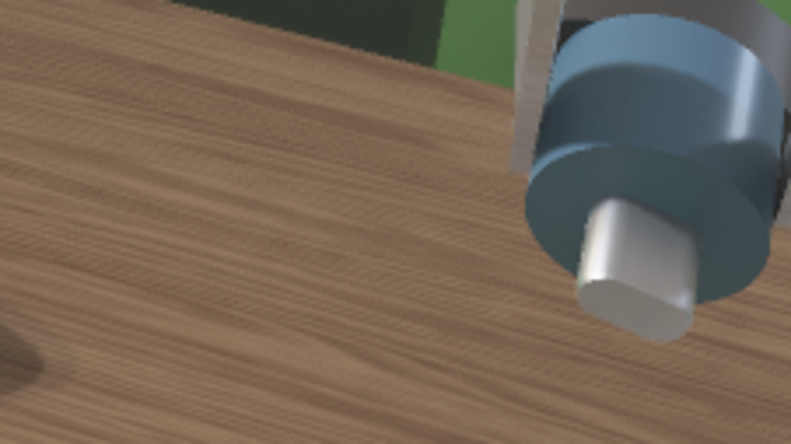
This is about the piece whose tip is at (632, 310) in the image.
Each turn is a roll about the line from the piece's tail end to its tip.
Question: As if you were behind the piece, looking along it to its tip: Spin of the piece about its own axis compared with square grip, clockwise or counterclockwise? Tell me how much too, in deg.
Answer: Counterclockwise, 18 degrees

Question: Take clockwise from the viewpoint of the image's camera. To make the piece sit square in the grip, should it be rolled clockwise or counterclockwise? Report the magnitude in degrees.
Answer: Counterclockwise, 18 degrees

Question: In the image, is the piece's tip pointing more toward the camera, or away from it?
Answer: Toward
